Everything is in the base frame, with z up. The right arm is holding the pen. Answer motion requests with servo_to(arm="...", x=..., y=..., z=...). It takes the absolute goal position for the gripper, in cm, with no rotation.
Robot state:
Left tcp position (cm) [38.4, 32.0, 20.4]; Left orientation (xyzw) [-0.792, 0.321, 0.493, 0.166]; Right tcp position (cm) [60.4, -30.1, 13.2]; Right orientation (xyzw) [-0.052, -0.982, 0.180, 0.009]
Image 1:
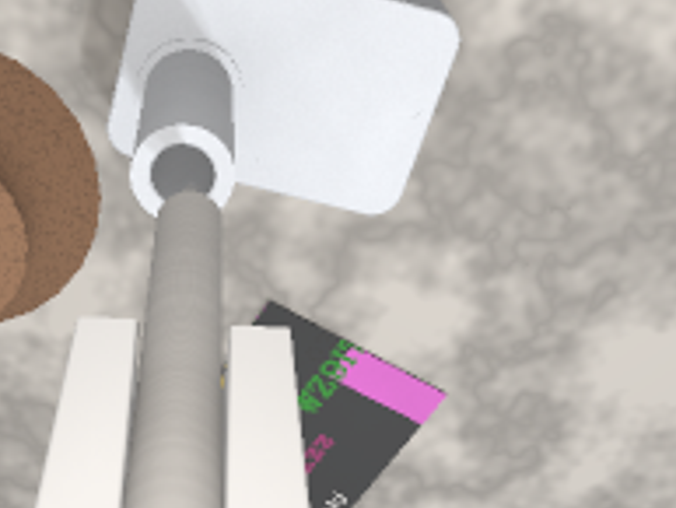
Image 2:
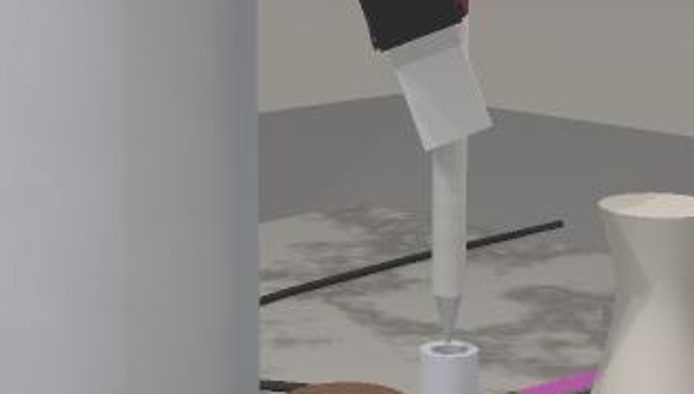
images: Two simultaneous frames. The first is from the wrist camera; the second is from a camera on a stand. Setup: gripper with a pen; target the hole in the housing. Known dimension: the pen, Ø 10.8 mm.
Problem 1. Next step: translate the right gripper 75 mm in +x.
servo_to(arm="right", x=67.9, y=-30.1, z=13.2)
